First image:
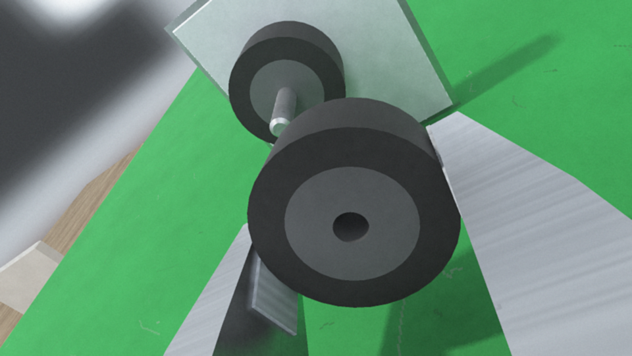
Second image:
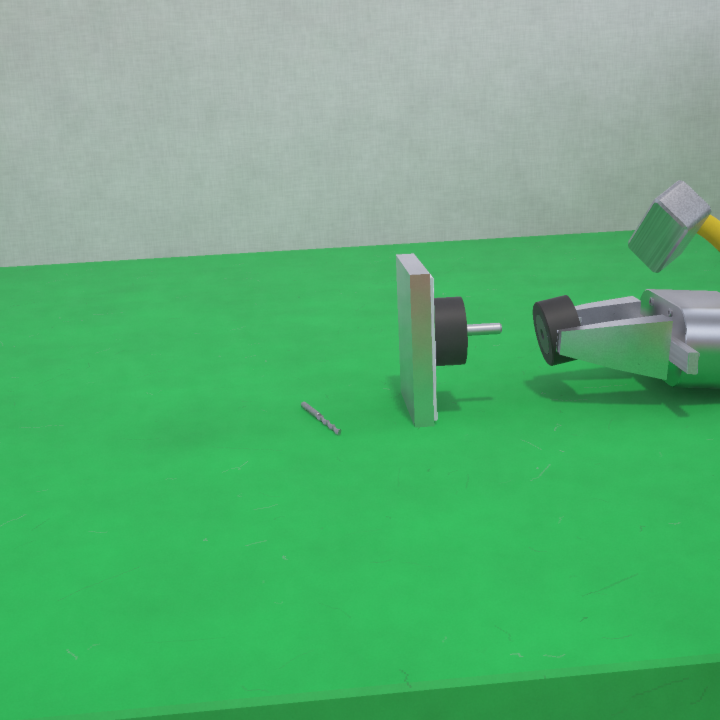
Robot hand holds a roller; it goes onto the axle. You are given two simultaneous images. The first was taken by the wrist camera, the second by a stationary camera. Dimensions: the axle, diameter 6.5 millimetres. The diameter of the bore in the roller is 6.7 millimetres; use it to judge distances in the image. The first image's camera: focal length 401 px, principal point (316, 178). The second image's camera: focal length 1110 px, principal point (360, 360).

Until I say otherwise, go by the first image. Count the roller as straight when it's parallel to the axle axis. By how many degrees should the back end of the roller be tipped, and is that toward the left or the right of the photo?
5°, toward the right.
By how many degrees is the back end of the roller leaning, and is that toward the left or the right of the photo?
5°, toward the left.
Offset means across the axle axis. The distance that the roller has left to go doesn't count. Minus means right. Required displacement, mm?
19 mm
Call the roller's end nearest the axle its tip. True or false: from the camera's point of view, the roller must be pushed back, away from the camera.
True
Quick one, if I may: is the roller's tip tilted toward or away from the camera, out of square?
Away
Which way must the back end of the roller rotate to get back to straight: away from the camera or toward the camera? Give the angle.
Away from the camera, 9°
